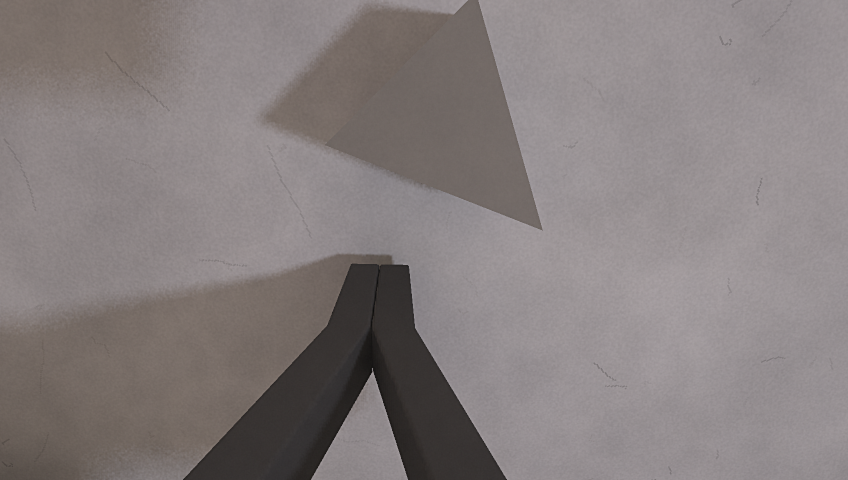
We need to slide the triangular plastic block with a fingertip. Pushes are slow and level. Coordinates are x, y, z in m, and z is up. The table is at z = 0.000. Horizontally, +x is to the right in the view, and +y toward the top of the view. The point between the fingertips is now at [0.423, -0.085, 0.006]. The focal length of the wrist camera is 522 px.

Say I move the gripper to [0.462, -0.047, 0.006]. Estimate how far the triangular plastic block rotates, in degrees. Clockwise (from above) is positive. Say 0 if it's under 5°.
-50
